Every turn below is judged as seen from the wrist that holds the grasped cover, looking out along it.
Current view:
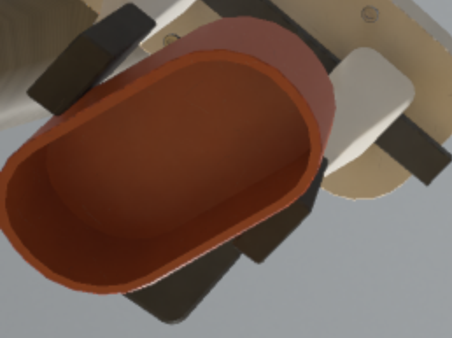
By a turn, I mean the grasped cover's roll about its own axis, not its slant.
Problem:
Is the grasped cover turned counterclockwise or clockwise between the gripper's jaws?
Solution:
Counterclockwise
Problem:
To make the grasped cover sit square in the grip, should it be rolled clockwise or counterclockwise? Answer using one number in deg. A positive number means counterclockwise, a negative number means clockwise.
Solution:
-16
